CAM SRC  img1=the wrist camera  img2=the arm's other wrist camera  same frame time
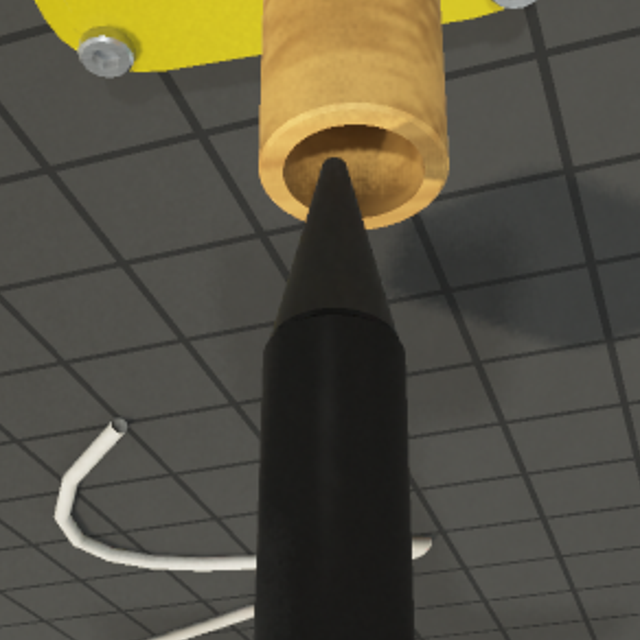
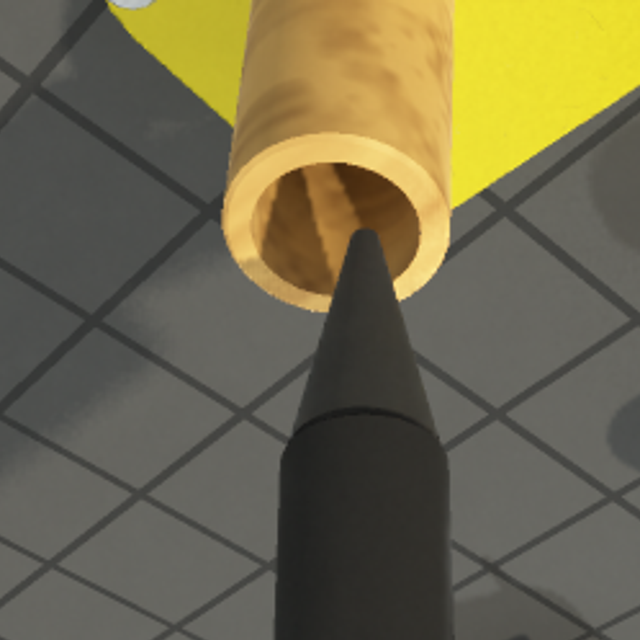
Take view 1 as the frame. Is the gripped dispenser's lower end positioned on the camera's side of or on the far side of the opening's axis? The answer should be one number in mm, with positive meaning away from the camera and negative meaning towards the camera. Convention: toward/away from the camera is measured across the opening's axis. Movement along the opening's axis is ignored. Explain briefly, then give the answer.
View 1: tip at [334, 166], opening at [353, 173]
View 2: tip at [364, 238], opening at [335, 232]
Let g be the gap along the axis, d the offset away from view 1's camera, and s the offset to the right in view 1
s ≈ -1.8 mm
In view 1 it looks -0.7 mm out along the axis: 0.77 g + 0.64 d + 0.01 s = -0.7
In view 2 it looks 0.3 mm out along the axis: 0.66 g - 0.62 d + 0.43 s = 0.3
Solving: g = 0.3 mm, d = -1.4 mm
Answer: -1.4

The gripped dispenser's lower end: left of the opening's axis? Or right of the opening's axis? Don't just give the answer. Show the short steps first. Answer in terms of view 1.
Tip at [334, 166], opening at [353, 173]
Gap along the axis ≈ 0.2 mm
Pushed straight in, it lands at [334, 163]
Its miss has a component of 19.5 px left
Scale that way ≈ 11.1 px/mm
Offset = 19.5 / 11.1 = 1.8 mm
Answer: Left

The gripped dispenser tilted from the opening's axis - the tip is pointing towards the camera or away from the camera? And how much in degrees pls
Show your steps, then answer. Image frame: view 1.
If it were straight, the gripped dispenser would be seen about 50° from end-on
It's seen about 45° from end-on
Its back end leans 50 - 45 = 5° towards the camera, so its tip points away from the camera
Answer: 5° away

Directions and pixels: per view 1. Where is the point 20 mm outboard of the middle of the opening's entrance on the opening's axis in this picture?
[356, 362]

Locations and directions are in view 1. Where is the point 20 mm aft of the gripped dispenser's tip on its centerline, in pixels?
[334, 345]

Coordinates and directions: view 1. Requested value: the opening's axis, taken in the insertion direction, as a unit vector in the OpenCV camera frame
[0.00, -0.91, 0.41]

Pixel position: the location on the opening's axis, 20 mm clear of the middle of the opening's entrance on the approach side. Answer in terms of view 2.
[320, 433]

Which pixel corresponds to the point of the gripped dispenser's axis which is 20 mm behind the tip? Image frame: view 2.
[364, 452]

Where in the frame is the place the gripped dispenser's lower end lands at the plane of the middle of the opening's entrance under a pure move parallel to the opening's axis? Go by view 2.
[365, 236]

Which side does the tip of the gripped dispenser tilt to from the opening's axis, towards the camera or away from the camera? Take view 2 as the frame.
Towards

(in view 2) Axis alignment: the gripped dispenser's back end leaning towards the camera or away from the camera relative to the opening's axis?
Away
